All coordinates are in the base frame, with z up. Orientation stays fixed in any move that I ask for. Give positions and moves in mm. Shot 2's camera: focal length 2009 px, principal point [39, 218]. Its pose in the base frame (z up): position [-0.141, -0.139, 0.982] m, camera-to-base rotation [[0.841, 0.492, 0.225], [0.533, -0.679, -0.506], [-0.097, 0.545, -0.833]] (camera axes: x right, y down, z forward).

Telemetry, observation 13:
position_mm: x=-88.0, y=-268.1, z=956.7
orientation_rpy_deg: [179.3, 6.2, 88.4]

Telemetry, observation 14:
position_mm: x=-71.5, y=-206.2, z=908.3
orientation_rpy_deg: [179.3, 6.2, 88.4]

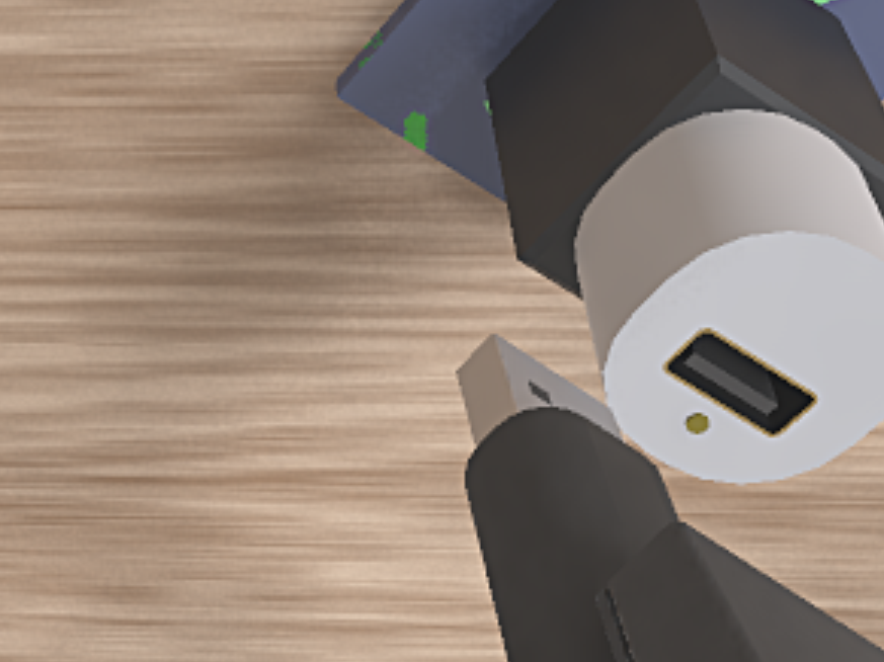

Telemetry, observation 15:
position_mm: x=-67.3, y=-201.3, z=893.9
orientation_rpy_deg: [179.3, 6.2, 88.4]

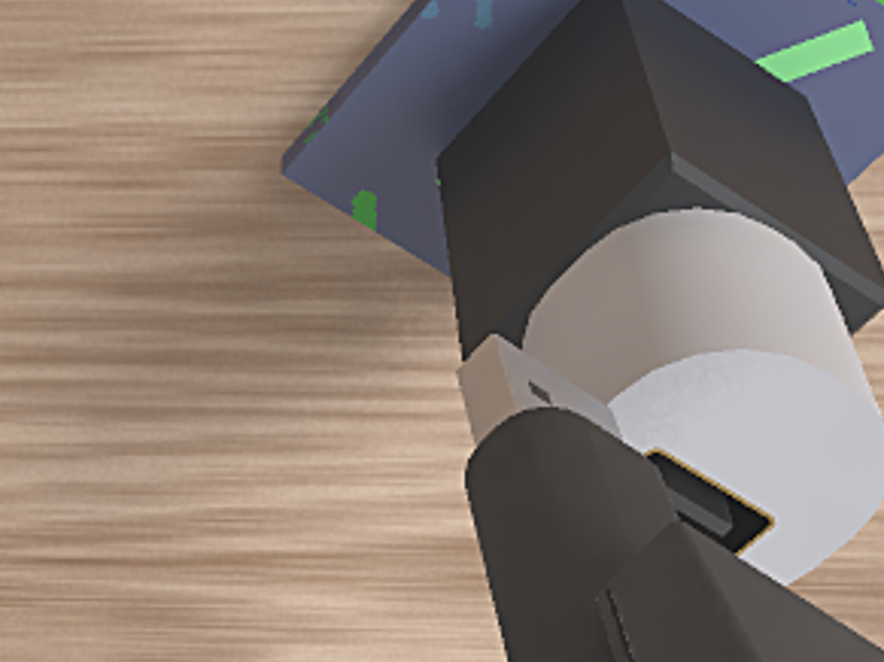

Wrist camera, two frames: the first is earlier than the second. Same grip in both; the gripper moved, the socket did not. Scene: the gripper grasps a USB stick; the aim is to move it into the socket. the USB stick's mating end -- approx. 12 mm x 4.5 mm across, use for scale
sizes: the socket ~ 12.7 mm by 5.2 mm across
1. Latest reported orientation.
[179.3, 6.2, 88.4]

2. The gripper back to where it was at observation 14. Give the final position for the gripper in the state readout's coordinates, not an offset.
x=-71.5, y=-206.2, z=908.3
